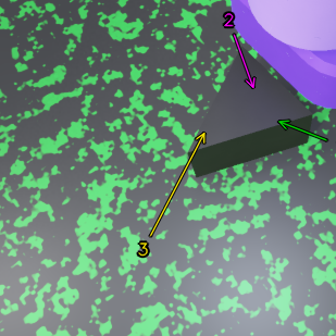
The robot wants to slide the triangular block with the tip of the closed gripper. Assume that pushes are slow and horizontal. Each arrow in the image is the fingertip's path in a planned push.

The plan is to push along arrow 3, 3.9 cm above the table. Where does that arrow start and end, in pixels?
From (150, 235) to (204, 133)

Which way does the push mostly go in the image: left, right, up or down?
up

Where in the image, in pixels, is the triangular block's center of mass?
(248, 118)

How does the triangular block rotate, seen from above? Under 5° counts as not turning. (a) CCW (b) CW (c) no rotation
b
